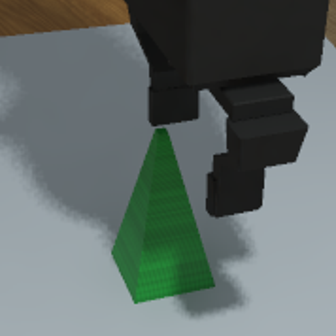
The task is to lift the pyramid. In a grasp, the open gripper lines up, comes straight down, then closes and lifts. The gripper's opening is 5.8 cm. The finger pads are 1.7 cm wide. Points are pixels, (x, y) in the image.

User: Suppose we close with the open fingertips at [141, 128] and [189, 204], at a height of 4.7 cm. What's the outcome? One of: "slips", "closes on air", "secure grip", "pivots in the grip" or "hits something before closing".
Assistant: secure grip
